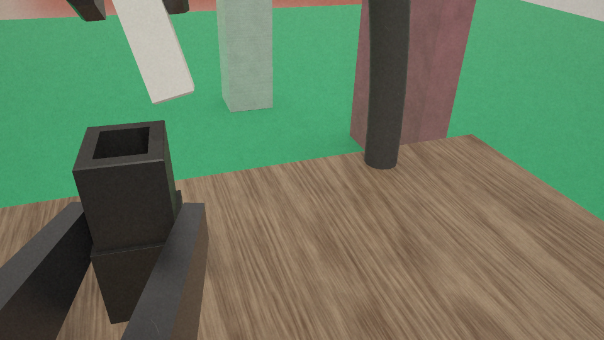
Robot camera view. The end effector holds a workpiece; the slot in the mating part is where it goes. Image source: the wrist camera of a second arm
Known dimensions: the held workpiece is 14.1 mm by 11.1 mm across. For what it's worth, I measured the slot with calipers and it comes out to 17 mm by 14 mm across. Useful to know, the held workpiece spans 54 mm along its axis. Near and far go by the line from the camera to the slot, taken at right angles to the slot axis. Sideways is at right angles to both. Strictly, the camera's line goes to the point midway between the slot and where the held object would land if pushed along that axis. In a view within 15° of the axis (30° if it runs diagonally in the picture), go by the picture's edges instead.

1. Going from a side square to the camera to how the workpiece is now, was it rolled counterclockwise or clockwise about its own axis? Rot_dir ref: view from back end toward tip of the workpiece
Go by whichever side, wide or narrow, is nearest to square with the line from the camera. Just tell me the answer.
clockwise

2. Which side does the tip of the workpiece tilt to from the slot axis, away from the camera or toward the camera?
toward

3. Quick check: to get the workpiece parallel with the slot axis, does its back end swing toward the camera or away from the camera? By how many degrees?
toward, 17 degrees

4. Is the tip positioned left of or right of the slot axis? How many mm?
right, 16.0 mm

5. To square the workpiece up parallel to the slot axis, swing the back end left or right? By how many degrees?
right, 11 degrees

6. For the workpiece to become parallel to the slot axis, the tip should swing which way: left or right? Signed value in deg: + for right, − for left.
-11

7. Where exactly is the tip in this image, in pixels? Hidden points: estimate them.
[175, 96]

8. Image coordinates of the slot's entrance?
[122, 142]

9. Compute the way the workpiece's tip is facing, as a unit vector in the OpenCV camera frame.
[0.27, 0.91, 0.31]

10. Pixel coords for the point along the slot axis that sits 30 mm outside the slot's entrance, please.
[98, 34]

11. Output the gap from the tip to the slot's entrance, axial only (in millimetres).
12.2 mm

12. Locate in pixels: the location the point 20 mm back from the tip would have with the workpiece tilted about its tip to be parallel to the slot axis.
[164, 21]

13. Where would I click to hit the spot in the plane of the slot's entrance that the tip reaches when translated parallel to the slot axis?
[181, 135]
